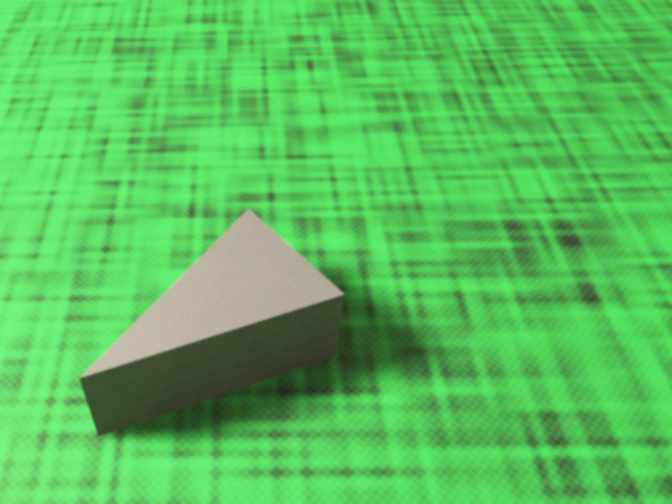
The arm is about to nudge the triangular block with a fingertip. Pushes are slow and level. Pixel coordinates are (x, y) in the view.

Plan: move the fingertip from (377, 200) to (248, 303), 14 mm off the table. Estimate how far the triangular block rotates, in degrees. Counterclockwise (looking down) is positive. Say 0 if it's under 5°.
0
